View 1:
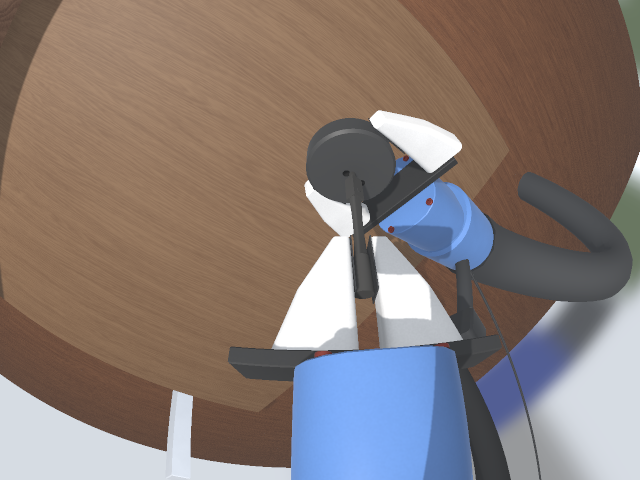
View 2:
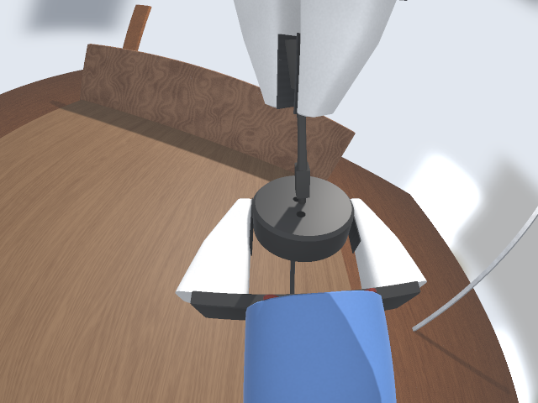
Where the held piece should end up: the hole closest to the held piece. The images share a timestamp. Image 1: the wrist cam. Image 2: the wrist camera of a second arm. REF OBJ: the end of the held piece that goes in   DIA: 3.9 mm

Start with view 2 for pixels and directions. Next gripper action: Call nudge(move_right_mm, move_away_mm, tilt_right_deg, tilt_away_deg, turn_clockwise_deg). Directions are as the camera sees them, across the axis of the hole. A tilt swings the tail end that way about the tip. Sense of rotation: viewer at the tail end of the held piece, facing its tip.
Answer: nudge(-2.5, 2.3, 4, 4, 0)
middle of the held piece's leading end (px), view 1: [352, 174]
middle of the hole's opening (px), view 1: [346, 173]
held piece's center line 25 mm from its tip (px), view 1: [356, 206]
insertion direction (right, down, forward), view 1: [0.00, -0.76, 0.65]
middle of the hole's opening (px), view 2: [297, 199]
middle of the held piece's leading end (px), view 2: [302, 201]
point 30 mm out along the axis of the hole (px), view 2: [301, 143]
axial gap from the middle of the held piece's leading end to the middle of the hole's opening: 0 mm
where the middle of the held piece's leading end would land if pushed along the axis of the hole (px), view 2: [302, 202]
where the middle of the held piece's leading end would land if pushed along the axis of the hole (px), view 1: [352, 173]
